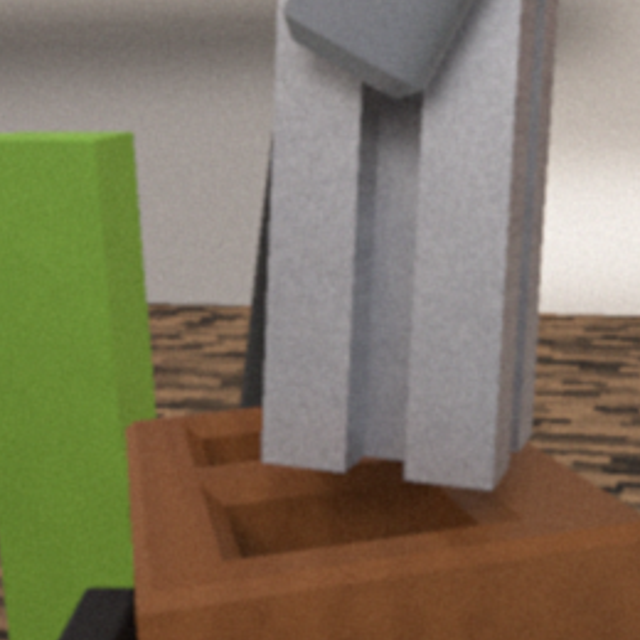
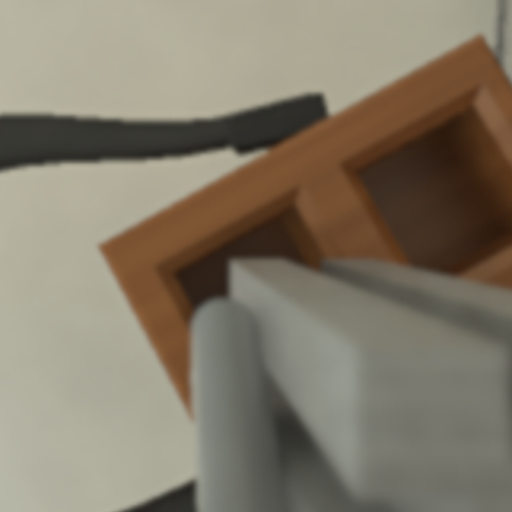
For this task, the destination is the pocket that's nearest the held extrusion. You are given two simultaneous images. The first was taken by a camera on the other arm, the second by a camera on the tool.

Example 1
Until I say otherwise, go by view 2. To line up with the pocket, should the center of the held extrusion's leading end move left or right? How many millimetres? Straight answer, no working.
Left, 3.8 mm
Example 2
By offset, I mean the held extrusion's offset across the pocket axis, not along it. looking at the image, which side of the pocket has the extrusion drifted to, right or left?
right
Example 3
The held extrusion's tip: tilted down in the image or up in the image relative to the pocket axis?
Up
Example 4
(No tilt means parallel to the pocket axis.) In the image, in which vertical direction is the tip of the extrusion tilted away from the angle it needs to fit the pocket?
Up
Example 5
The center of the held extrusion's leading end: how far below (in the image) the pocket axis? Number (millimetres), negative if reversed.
4.5
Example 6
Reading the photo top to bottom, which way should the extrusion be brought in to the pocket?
Toward the top
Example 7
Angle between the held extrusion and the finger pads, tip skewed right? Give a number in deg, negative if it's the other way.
0
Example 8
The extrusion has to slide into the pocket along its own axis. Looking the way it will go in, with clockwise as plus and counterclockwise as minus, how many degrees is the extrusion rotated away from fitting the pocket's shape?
+29°
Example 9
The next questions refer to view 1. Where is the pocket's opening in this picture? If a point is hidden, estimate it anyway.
(348,499)
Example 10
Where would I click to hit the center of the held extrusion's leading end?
(405,446)
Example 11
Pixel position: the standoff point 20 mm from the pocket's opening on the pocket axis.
(333,277)
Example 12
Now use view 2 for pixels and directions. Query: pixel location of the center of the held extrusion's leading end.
(302,332)
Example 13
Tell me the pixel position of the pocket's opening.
(271,300)
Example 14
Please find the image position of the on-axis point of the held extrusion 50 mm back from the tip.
(391,408)
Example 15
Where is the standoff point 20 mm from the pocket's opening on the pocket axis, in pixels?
(289,296)
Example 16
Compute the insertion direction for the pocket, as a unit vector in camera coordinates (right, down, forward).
[0.00, 0.14, 0.99]
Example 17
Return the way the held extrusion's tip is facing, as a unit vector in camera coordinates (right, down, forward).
[0.00, 0.03, 1.00]
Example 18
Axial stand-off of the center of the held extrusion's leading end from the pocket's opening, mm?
3.9 mm
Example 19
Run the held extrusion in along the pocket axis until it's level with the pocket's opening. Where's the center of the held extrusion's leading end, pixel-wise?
(298,332)
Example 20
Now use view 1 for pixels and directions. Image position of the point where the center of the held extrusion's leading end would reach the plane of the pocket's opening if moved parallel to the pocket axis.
(408,488)
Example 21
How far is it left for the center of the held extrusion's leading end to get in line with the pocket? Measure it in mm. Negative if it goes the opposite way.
5.4
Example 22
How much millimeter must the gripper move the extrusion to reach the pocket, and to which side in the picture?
5.4 mm to the left
